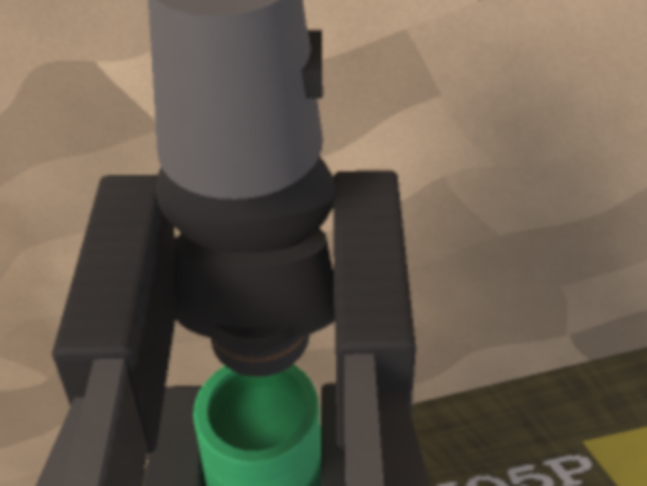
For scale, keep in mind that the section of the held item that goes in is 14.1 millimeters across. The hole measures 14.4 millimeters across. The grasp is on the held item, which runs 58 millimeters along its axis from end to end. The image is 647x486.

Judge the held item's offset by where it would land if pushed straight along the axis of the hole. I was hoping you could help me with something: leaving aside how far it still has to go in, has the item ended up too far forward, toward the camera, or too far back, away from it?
back
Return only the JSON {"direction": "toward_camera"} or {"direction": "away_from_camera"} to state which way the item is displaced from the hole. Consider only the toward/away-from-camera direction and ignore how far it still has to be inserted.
{"direction": "away_from_camera"}
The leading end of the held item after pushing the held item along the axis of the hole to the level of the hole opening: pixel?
[265, 378]
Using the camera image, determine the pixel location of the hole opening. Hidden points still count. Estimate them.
[256, 405]
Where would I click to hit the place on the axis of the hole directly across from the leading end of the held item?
[251, 364]
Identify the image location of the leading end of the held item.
[260, 337]
